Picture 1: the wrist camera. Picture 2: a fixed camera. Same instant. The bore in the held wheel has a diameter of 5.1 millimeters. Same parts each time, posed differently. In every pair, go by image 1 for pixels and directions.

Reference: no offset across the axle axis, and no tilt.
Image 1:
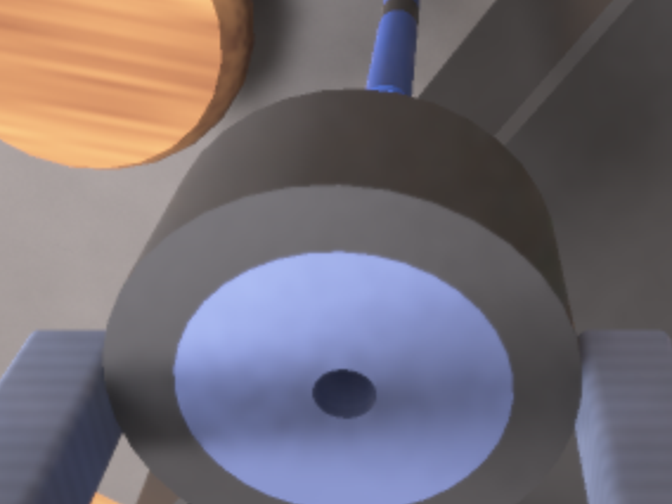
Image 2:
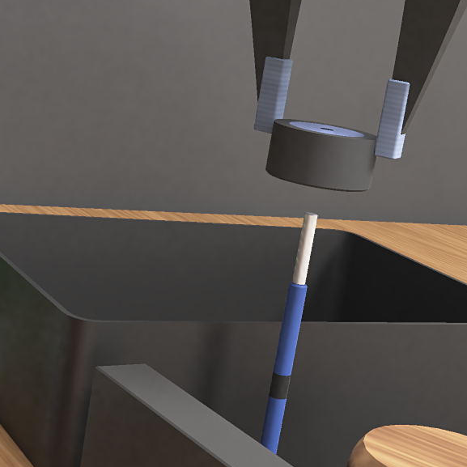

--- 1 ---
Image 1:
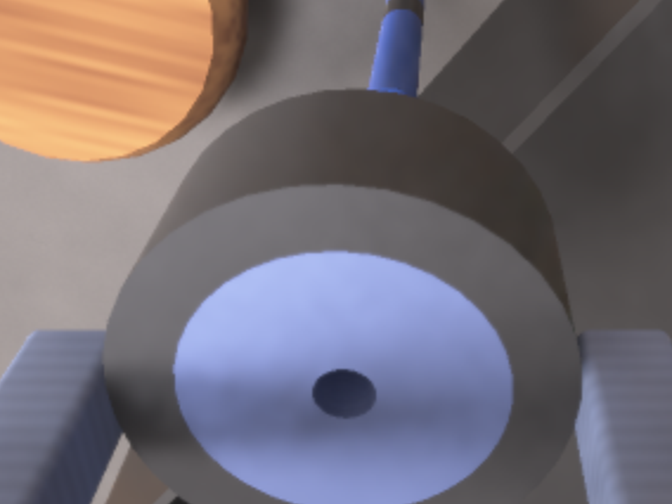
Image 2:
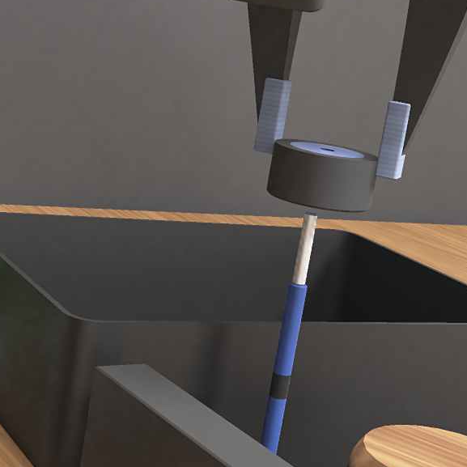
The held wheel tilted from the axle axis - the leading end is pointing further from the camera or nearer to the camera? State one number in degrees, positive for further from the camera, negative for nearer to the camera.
0.0
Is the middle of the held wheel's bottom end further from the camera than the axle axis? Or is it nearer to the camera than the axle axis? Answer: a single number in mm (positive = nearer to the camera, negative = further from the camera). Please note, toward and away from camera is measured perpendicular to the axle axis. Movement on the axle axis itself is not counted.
-3
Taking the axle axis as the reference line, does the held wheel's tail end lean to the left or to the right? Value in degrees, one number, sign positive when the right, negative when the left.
-0.1
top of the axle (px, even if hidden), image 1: (375, 218)
